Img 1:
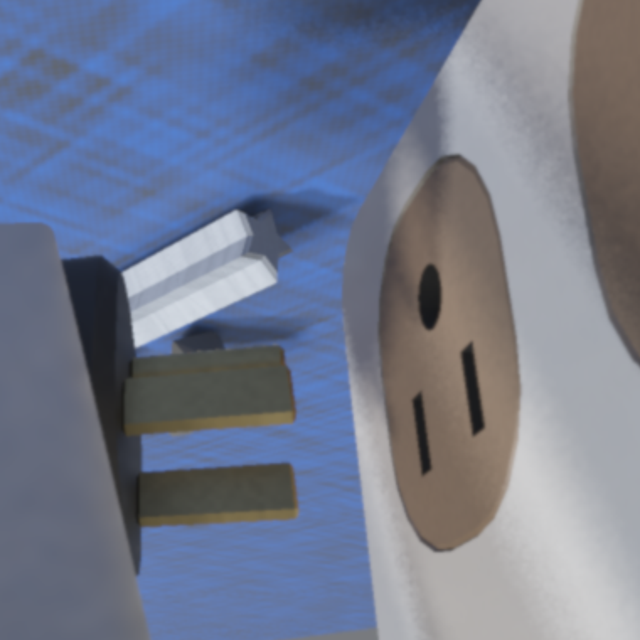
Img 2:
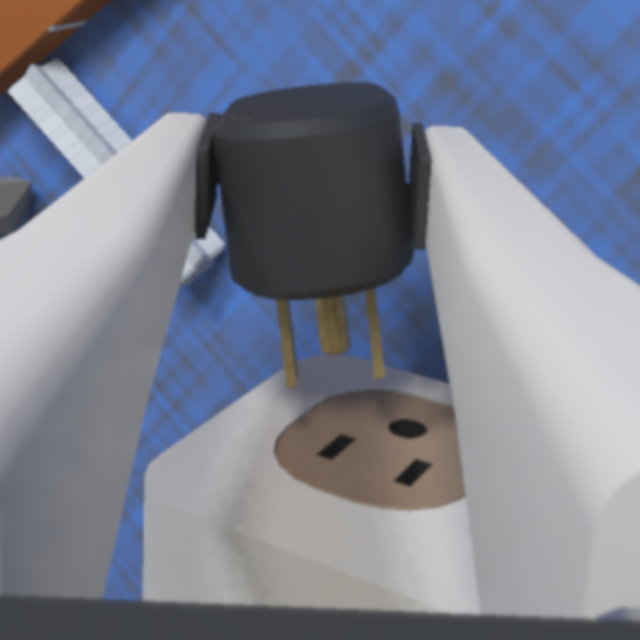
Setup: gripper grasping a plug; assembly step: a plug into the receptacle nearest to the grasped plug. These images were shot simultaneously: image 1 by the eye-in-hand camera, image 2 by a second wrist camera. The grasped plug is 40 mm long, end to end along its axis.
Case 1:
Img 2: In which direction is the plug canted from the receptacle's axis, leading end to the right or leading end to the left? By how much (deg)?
Right, 10 degrees

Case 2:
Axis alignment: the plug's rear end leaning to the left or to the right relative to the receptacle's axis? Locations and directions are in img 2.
Left

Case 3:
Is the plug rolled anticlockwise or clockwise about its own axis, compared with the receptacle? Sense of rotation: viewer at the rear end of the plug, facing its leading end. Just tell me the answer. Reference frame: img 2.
Anticlockwise

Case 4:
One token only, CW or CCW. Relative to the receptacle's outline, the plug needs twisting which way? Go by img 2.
CW

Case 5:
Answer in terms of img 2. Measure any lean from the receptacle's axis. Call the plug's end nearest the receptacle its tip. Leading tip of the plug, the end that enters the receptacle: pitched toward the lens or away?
Toward the lens

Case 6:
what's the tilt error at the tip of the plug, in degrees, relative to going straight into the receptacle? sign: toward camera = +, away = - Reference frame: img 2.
+5°

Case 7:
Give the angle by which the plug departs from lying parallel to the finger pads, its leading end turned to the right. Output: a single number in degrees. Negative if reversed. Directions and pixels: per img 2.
+9

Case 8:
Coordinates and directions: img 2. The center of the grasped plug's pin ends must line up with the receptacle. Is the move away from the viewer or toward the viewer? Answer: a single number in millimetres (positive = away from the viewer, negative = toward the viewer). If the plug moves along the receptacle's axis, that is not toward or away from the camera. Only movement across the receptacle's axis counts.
-3

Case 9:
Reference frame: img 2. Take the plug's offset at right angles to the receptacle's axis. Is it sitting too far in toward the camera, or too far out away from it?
Too far out away from it
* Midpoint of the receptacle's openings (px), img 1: [438, 358]
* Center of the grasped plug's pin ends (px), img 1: [290, 407]
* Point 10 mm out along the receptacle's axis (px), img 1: [323, 361]
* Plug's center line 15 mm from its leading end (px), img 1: [134, 418]
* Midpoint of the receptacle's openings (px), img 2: [390, 444]
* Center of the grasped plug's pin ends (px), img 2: [335, 364]
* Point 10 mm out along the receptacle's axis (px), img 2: [394, 383]
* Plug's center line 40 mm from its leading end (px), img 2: [305, 101]
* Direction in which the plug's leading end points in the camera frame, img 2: [0.11, 0.98, 0.16]
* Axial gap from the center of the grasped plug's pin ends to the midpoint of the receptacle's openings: 11 mm
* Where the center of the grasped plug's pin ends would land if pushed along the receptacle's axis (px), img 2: [332, 430]
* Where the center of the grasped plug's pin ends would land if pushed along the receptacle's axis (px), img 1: [406, 404]
